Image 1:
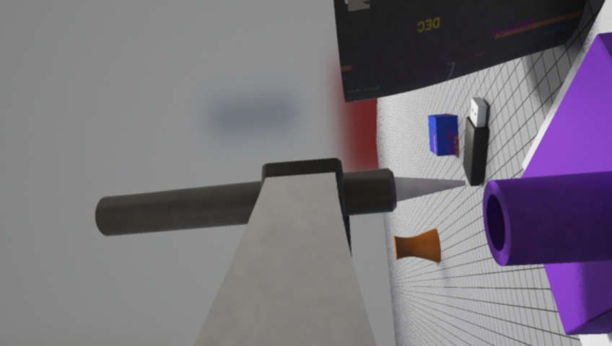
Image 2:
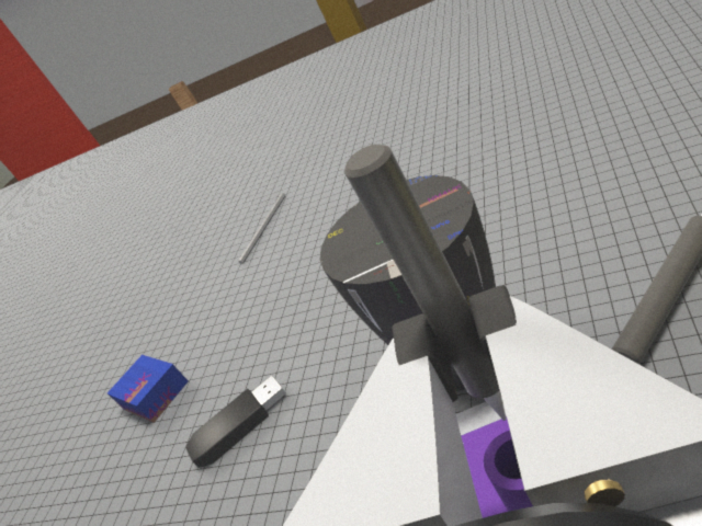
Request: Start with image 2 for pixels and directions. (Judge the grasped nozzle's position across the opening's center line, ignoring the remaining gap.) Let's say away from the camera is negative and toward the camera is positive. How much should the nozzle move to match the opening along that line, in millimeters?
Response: +9.4 mm

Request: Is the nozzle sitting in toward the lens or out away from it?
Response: out
